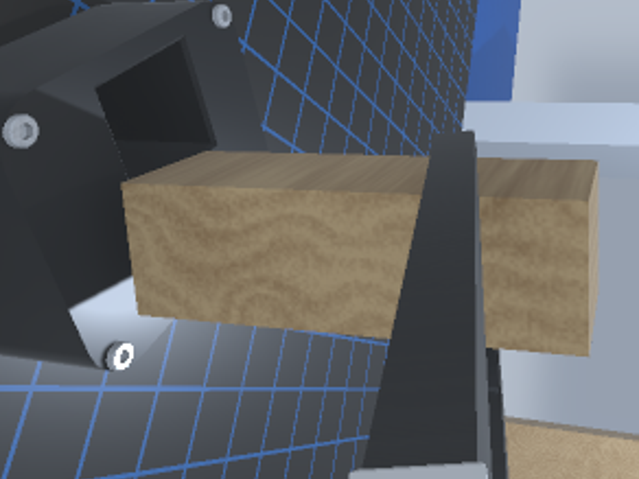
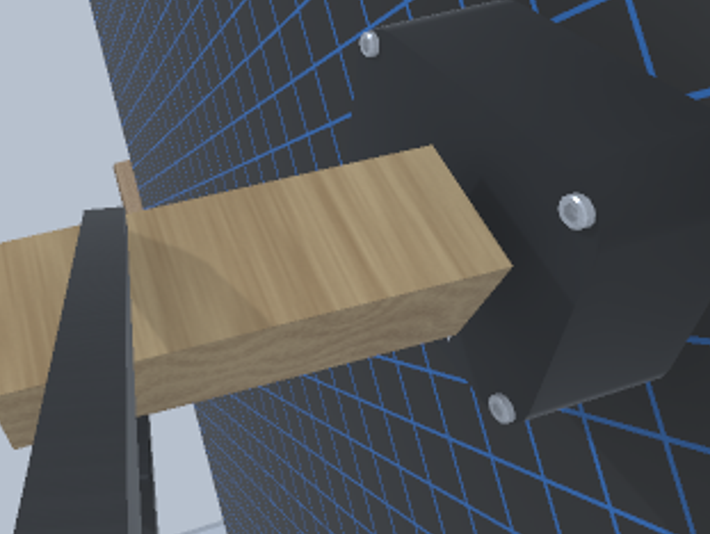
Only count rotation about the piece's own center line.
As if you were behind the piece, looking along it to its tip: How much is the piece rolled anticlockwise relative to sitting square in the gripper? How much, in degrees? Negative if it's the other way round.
-22
